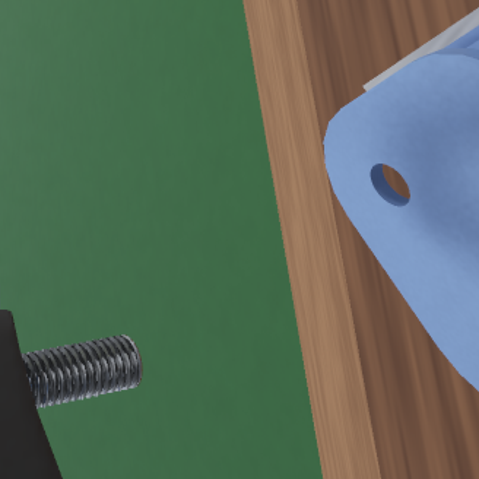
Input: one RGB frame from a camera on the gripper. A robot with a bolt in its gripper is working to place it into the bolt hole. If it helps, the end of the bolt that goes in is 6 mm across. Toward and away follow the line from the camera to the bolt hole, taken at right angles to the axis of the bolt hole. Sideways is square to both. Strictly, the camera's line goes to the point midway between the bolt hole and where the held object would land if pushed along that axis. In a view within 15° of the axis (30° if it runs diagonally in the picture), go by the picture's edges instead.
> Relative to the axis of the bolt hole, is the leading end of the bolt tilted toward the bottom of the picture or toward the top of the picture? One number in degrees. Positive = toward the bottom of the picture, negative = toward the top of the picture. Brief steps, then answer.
Leading end at (129, 360)
10 mm back along its center line: (54, 375)
If it were straight, that would be at (59, 405)
The difference has a component of 27.8 px toward the top of the picture
At about 9.71 px/mm, that's 27.8 / 9.71 = 2.9 mm
Its rear end leans asin(2.9 / 10) = 17° that way, so its leading end points toward the bottom of the picture
Final answer: 17
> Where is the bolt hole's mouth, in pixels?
(389, 185)
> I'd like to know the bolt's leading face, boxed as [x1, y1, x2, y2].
[116, 334, 143, 387]
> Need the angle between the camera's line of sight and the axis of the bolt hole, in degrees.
51°
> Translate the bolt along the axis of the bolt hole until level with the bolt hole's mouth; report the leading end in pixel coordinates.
(393, 192)
